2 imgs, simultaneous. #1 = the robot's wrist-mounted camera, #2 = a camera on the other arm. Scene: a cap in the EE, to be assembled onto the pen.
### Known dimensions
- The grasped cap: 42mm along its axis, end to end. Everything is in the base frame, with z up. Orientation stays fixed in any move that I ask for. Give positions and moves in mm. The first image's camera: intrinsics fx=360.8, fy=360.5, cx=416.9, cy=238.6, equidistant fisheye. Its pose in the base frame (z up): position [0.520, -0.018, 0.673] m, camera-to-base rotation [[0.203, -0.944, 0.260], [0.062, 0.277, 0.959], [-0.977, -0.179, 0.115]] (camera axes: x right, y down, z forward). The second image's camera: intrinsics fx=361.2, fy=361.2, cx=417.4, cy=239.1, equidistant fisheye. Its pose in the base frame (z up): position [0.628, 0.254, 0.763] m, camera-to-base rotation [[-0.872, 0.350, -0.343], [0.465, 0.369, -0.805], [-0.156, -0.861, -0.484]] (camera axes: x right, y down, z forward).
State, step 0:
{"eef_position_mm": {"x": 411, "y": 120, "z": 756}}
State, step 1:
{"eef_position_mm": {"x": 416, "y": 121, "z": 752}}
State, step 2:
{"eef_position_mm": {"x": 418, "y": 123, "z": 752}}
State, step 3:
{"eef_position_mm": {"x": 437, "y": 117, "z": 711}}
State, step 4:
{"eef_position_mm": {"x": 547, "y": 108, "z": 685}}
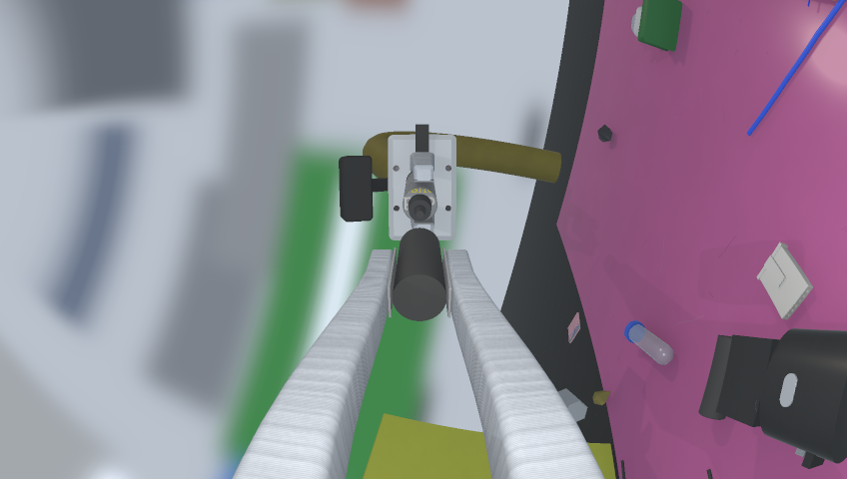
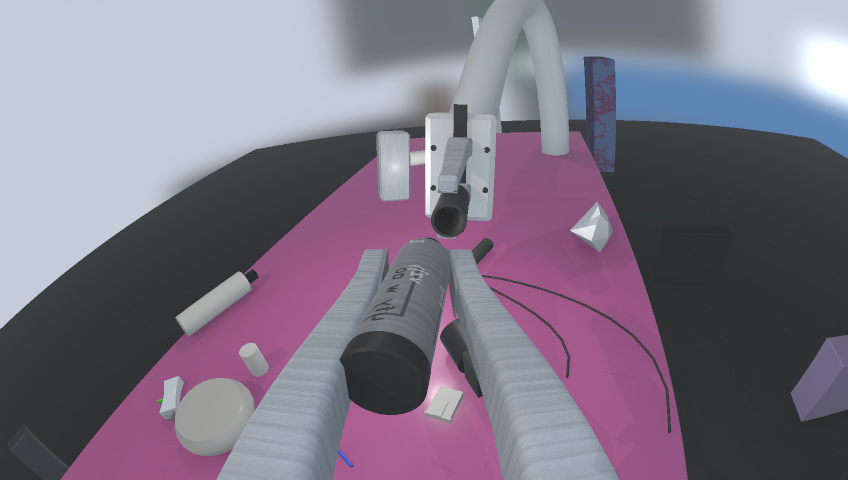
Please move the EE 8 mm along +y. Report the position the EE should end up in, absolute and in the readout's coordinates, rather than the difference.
{"x": 547, "y": 116, "z": 685}
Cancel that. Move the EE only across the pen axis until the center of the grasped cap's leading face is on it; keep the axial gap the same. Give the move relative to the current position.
{"x": 3, "y": -3, "z": 0}
